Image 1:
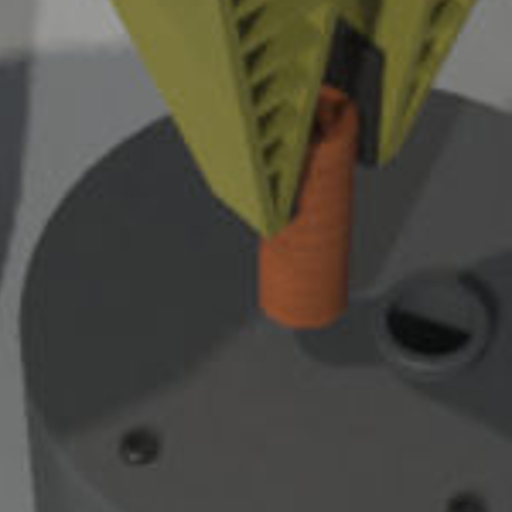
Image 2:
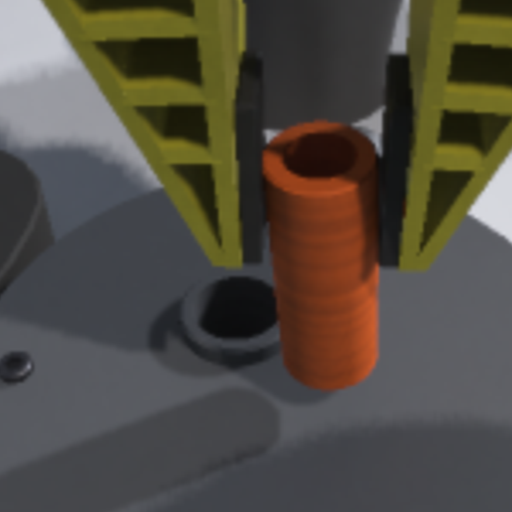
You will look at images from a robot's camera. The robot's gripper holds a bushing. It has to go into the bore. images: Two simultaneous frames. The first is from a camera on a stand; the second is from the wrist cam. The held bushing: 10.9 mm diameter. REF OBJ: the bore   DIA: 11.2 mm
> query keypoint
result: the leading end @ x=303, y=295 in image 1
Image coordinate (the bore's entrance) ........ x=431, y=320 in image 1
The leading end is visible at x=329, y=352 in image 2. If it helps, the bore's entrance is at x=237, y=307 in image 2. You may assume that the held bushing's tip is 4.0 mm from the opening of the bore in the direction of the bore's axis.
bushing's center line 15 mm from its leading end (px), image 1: x=307, y=207
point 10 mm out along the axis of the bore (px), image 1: x=435, y=267
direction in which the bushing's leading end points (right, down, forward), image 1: [-0.04, 0.62, 0.79]
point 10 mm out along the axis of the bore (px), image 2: x=233, y=249
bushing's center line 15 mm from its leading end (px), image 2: x=325, y=263
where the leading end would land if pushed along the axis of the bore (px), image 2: x=328, y=374
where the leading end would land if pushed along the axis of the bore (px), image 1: x=302, y=316

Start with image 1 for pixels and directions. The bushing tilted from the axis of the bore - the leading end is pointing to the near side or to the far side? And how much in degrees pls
4.1 deg to the near side

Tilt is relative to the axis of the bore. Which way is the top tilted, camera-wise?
Away from the camera.
